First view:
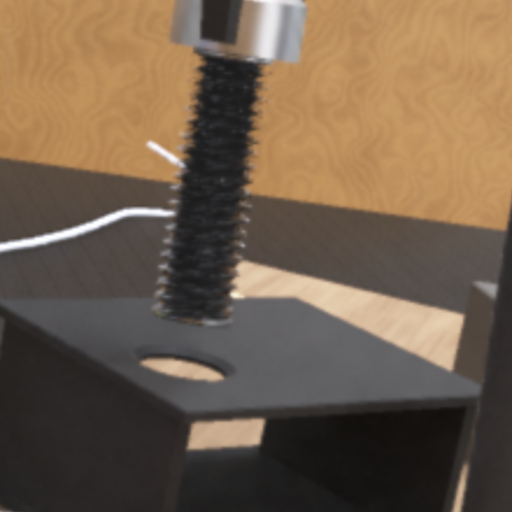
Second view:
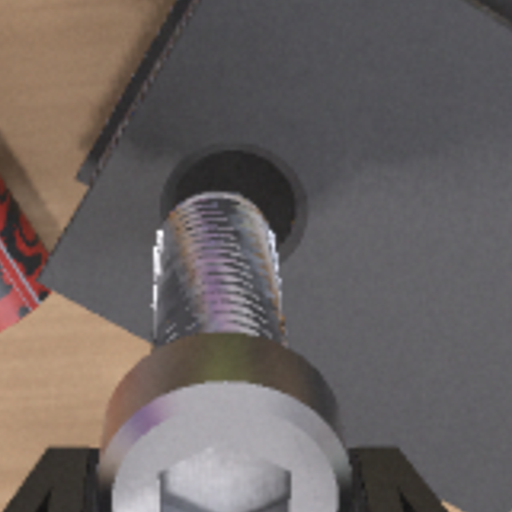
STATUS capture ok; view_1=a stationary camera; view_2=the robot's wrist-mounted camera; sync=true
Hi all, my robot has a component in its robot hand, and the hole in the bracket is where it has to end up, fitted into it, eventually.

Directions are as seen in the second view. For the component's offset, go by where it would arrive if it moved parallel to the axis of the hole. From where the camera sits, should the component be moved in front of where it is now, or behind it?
in front
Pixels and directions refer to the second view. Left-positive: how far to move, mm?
-1.7 mm
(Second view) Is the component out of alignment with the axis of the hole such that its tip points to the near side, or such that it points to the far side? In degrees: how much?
5° to the far side
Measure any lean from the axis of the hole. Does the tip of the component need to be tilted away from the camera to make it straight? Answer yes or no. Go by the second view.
no
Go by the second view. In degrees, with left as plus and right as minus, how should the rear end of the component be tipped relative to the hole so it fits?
+5°
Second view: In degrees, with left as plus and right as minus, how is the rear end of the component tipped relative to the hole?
-5°
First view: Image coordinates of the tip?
(192, 319)
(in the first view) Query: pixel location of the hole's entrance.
(184, 362)
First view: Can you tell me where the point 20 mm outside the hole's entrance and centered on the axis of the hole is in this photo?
(203, 262)
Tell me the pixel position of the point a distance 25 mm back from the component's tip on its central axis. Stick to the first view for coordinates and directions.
(212, 189)
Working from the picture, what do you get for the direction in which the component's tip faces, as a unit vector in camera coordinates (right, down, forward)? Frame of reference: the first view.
[-0.16, 0.98, 0.11]
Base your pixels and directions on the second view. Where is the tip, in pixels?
(215, 244)
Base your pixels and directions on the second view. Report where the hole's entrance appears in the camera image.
(233, 211)
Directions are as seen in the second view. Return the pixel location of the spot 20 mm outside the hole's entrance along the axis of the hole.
(222, 280)
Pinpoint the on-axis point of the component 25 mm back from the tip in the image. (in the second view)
(218, 327)
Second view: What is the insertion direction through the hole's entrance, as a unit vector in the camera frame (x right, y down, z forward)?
[0.10, -0.57, 0.81]
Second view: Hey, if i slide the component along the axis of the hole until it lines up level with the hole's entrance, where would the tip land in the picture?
(221, 214)
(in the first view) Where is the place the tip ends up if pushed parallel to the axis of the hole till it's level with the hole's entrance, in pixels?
(183, 364)
